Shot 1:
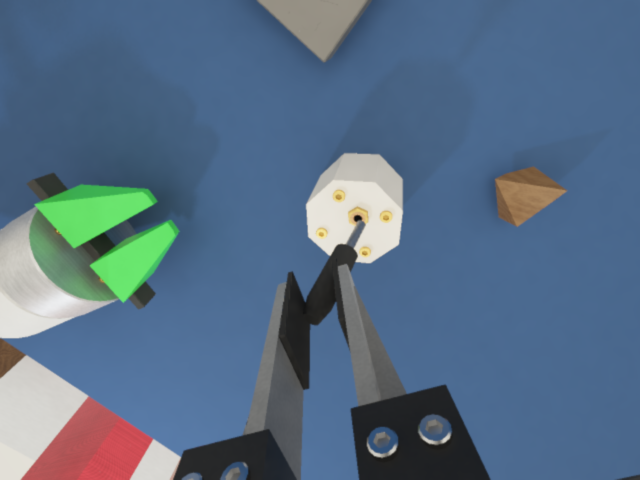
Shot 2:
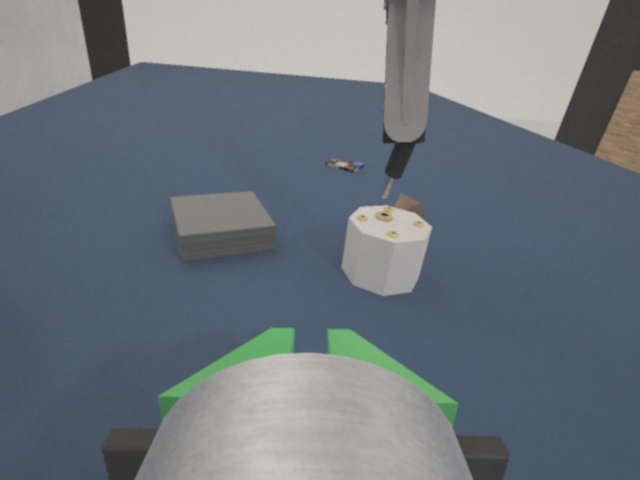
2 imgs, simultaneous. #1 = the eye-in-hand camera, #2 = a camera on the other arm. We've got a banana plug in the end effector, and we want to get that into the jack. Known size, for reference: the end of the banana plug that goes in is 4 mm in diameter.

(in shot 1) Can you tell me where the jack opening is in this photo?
[357, 218]
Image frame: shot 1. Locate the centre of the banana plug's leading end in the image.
[362, 223]
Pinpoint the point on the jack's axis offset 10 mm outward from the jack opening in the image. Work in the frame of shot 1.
[355, 230]
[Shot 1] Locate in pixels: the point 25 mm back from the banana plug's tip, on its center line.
[339, 265]
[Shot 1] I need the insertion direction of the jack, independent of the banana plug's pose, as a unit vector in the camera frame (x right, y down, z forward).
[0.20, -0.56, 0.81]
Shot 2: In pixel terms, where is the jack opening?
[384, 214]
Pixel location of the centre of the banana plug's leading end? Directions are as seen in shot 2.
[383, 197]
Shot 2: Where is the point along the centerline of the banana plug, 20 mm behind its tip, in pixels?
[394, 170]
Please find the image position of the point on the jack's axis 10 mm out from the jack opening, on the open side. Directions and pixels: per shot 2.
[387, 198]
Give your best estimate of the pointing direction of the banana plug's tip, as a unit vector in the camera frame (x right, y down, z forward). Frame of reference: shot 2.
[-0.18, 0.65, 0.73]
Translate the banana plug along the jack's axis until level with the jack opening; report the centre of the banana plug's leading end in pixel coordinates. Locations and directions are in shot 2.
[380, 211]
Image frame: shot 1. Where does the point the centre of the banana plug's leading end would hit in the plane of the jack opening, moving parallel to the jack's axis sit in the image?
[364, 212]
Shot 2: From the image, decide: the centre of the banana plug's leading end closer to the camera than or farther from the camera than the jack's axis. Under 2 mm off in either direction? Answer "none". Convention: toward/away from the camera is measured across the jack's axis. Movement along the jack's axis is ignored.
farther
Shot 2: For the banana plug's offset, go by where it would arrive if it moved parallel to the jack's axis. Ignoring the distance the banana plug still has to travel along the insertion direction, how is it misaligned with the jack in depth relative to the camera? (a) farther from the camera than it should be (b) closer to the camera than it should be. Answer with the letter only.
a
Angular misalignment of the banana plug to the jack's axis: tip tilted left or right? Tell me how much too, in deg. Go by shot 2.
9 degrees left
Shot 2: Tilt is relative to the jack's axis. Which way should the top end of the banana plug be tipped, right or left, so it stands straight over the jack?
It should be tipped left.
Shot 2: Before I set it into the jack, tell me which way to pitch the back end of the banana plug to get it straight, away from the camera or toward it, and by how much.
Away from the camera by 17°
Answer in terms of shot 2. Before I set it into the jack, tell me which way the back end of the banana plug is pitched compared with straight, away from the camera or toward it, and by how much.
Toward the camera by 17°
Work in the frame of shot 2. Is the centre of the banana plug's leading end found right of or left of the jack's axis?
left
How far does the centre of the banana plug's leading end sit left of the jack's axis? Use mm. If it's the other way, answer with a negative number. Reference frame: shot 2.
2.7
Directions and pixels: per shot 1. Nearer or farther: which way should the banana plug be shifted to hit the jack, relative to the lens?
Farther
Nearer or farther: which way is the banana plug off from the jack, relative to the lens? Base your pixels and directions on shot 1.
Nearer
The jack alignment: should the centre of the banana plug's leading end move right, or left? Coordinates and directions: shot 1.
left
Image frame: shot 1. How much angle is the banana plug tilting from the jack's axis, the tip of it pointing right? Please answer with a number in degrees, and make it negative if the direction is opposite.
12
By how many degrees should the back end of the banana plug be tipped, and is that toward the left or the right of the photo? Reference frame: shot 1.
12°, toward the right.
